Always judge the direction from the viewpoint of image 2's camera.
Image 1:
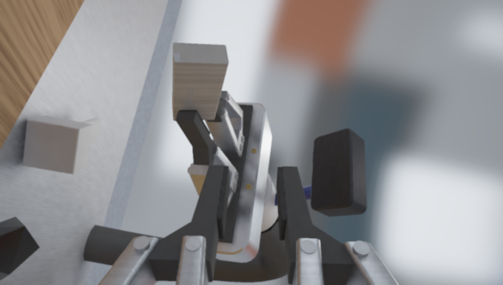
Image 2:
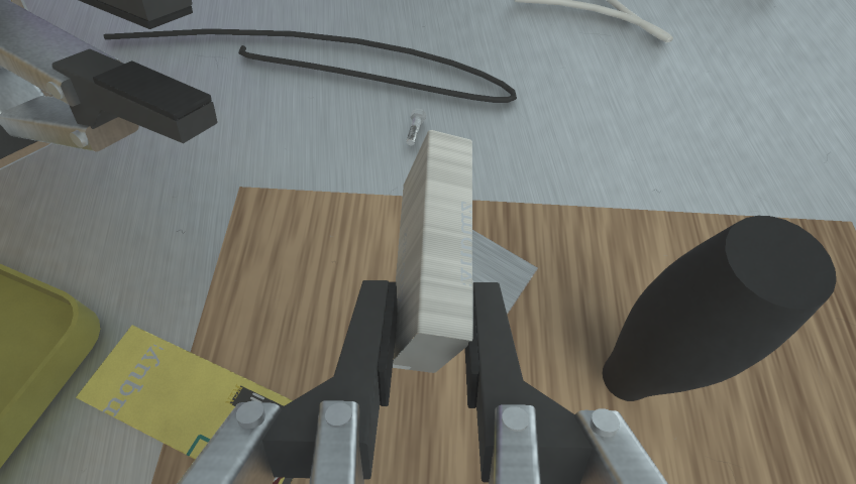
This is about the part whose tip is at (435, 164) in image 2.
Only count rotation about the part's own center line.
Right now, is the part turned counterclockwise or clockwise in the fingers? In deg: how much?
18 degrees clockwise

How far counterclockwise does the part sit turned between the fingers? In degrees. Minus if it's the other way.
-18
